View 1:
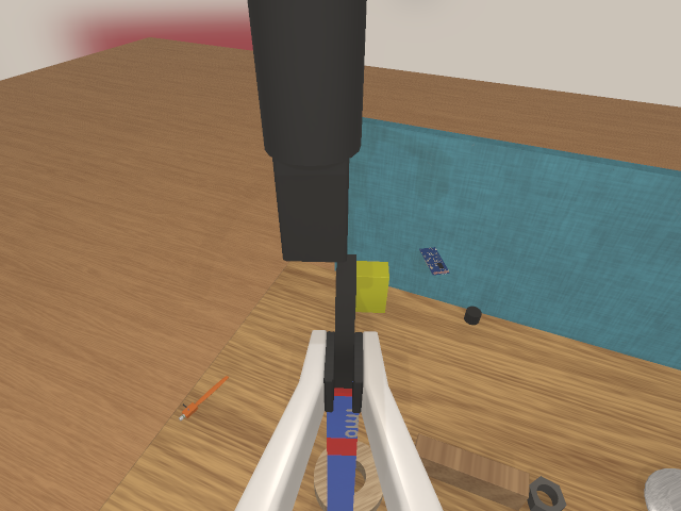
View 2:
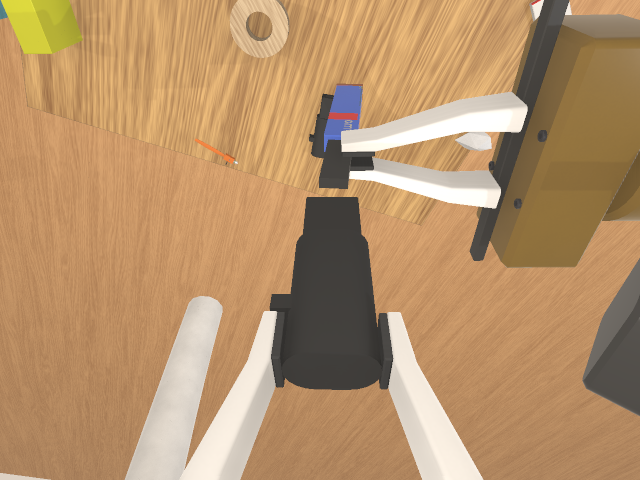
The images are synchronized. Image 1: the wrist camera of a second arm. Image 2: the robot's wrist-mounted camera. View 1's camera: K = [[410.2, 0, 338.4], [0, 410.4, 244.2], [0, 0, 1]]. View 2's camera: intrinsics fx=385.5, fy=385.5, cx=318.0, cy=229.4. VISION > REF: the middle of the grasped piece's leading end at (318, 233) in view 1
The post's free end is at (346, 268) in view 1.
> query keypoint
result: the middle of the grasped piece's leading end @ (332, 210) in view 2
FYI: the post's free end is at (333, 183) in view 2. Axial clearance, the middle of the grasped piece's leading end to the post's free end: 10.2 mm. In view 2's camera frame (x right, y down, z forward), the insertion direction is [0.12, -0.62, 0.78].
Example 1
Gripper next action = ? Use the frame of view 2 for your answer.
Swing the grasped piece's rear end 5° left, pivoting on its leading end. Shift the grasped piece 1.4 mm left and 6.8 mm closer to the camera. Then push it straight on.
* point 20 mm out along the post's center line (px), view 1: (348, 195)
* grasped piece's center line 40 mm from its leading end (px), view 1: (311, 50)
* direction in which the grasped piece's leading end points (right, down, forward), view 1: [0.00, 0.79, 0.61]
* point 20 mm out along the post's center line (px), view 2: (328, 210)
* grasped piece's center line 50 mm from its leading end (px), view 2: (331, 301)
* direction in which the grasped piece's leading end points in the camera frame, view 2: [0.03, -0.62, 0.78]
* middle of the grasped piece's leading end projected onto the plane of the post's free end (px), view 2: (334, 197)
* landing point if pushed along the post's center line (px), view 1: (318, 268)
